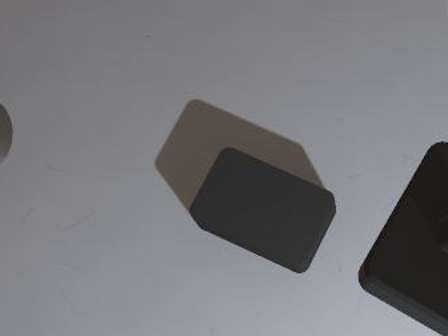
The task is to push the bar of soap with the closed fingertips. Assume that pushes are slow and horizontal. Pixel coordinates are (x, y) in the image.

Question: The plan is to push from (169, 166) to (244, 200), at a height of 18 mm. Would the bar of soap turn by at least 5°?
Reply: No

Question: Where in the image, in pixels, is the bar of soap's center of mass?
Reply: (264, 210)

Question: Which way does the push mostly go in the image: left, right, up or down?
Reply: right
